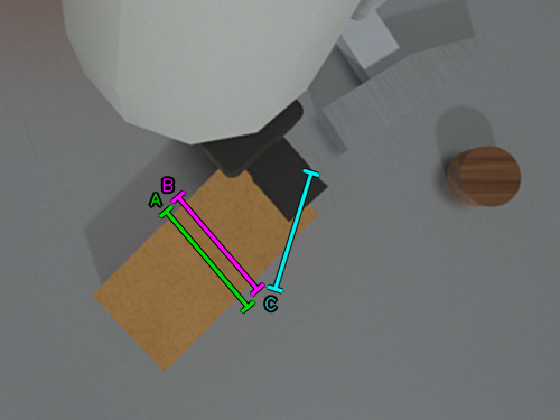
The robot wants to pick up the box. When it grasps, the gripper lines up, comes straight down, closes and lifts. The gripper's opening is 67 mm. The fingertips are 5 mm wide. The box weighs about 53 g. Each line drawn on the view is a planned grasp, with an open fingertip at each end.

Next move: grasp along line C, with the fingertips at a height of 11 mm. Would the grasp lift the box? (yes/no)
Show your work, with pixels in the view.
Open fingertips: [275, 289] and [311, 172]
Way in: clear.
The fingers overlap it by 23 mm from their tips.
They meet a corner or a slope.
That's too steep for friction to hold.
Answer: no
